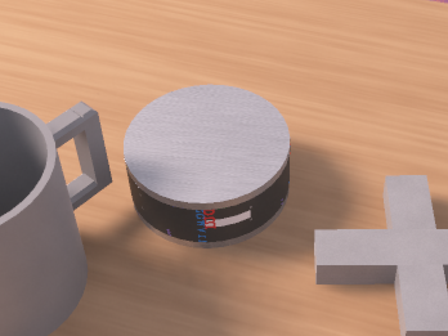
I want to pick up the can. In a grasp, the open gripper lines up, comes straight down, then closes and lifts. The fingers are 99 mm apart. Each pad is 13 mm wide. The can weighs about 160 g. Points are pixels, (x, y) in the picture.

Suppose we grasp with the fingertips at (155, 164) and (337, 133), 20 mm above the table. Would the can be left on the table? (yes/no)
yes
